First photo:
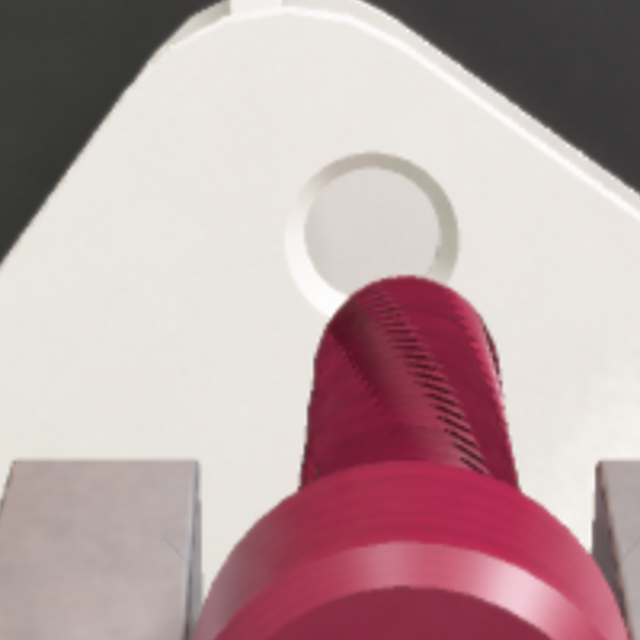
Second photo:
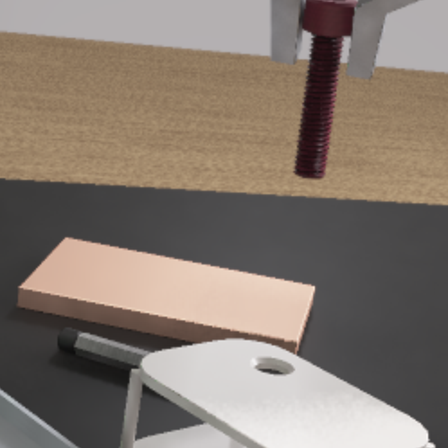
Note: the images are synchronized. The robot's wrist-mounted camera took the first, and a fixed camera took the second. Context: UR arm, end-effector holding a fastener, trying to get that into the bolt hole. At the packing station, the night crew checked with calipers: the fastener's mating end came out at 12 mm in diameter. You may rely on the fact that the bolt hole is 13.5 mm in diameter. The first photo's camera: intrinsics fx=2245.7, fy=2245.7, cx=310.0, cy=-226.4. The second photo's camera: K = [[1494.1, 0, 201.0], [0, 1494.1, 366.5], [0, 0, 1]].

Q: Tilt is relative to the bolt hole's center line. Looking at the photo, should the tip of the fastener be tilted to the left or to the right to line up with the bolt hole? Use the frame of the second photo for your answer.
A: To the left.

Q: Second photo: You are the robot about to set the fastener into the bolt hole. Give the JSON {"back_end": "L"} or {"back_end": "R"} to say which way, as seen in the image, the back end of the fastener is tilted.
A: {"back_end": "L"}

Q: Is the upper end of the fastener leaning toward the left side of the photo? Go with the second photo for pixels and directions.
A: Yes

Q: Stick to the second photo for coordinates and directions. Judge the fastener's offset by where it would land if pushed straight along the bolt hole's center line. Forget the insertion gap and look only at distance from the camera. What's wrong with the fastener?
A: Too far from the camera.

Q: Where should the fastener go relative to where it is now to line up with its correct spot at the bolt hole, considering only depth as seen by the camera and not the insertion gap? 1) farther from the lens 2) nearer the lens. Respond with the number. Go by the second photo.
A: 2

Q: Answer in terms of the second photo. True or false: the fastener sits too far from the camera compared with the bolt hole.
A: True

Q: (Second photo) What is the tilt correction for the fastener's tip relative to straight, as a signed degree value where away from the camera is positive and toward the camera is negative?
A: -2°

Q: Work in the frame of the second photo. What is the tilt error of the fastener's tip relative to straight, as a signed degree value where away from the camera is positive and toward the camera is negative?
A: +2°

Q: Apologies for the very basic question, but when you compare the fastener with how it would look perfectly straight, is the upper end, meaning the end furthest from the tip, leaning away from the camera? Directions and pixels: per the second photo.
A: No

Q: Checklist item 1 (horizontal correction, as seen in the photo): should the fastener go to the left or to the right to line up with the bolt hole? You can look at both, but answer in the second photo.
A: Left

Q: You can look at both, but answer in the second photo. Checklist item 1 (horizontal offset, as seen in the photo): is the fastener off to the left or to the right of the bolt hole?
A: Right
